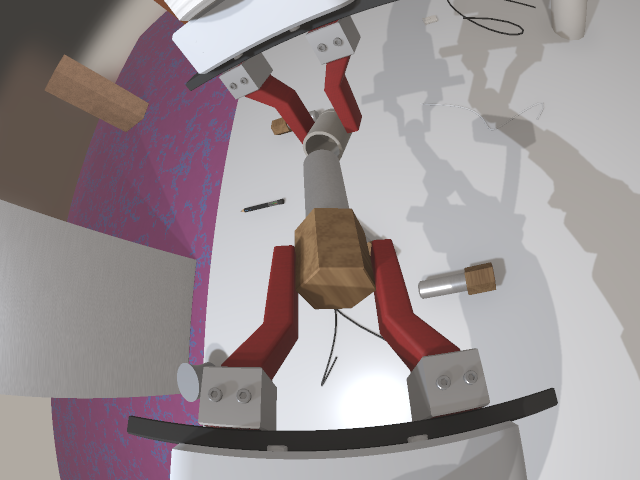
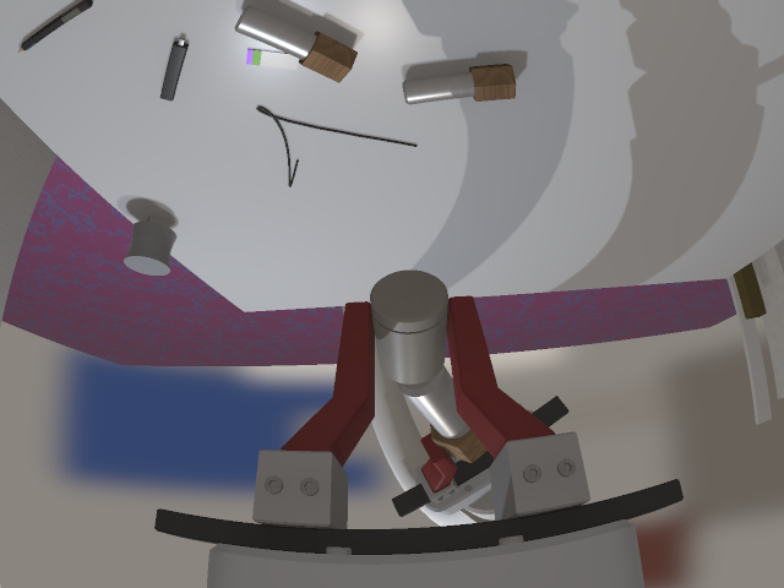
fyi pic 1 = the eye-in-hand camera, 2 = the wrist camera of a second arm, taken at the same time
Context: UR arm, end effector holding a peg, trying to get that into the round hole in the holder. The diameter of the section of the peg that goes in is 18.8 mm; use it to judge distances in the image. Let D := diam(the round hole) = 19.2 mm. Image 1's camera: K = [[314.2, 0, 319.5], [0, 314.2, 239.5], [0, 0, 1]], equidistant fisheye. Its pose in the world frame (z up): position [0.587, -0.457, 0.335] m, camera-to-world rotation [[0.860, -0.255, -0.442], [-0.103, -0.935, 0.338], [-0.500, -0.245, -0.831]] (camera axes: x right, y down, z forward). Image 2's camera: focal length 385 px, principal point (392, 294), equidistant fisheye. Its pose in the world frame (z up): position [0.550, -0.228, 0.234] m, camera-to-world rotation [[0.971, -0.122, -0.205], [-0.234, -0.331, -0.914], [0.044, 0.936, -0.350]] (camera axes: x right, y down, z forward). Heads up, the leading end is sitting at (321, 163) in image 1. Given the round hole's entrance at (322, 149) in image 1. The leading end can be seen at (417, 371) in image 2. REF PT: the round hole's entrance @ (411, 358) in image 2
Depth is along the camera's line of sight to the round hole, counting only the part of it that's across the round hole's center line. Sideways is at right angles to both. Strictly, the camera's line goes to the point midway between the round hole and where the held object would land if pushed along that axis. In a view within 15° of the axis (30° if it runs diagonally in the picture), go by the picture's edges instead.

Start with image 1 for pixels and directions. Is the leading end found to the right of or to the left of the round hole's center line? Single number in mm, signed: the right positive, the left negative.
+2.9

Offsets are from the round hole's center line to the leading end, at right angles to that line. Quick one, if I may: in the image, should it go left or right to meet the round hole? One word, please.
left

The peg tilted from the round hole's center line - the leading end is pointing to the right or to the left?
Left

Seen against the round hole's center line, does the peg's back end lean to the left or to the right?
Right

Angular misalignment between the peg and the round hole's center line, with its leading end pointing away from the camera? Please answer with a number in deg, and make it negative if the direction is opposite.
+11

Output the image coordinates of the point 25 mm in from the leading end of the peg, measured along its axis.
(325, 192)

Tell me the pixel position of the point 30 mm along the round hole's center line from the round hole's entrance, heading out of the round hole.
(304, 183)

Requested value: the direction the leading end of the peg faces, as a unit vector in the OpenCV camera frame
[-0.07, -0.72, 0.69]

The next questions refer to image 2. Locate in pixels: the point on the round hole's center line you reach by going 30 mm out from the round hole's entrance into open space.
(413, 404)

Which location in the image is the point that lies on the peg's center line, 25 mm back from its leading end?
(438, 399)

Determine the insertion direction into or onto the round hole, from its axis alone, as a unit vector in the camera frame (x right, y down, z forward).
[-0.07, -0.75, -0.66]

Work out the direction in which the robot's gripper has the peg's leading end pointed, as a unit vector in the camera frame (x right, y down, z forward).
[-0.40, -0.62, -0.68]

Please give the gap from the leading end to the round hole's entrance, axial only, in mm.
10.8

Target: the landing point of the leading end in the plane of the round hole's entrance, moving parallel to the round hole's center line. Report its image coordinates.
(417, 352)

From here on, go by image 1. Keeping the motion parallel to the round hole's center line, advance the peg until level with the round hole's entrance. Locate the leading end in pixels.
(326, 152)

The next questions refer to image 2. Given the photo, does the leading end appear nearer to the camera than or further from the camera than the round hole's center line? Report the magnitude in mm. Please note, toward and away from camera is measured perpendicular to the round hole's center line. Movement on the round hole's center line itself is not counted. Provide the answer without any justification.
2.2 mm further
